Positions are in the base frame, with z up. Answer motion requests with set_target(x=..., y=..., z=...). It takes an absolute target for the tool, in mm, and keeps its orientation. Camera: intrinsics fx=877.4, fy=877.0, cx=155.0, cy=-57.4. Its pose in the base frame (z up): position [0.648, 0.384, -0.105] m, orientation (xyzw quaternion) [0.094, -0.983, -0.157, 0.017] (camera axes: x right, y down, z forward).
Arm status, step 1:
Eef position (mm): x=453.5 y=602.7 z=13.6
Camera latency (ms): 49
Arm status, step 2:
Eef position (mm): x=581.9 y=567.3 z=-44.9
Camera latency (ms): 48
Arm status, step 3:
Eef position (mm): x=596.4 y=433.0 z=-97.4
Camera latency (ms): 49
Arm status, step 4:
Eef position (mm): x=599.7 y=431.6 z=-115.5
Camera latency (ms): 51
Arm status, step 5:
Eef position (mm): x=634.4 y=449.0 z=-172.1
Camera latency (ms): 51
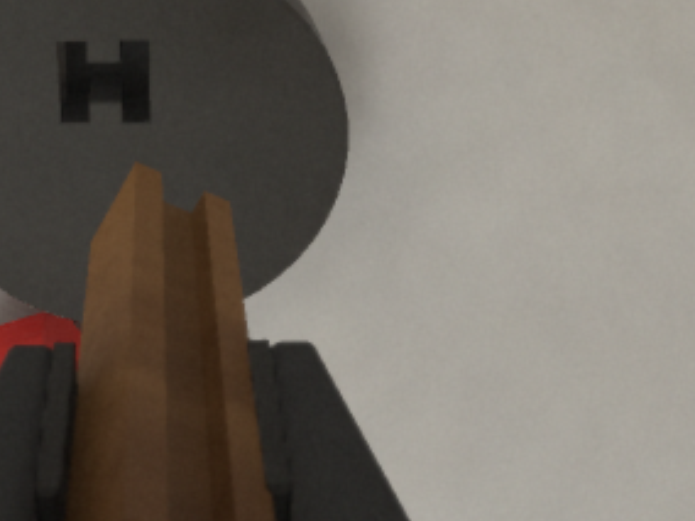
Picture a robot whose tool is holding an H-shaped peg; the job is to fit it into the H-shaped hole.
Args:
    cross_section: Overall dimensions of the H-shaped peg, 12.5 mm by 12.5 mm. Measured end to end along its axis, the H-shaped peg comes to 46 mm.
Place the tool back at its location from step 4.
set_target(x=599.7, y=431.6, z=-115.5)
